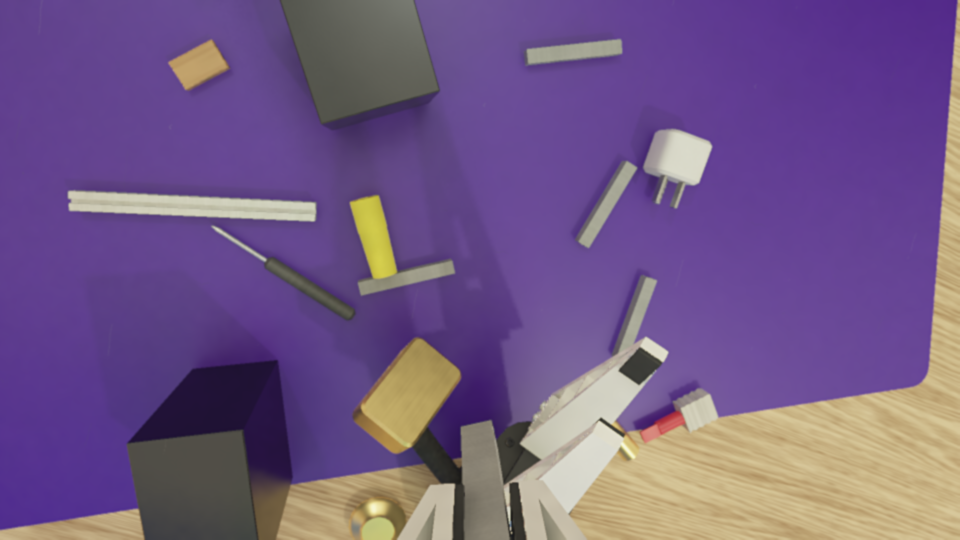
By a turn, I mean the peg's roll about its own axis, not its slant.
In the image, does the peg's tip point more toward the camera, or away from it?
away

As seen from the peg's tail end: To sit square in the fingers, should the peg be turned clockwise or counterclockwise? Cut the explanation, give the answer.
clockwise

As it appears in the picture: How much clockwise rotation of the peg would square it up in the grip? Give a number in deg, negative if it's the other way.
9.4
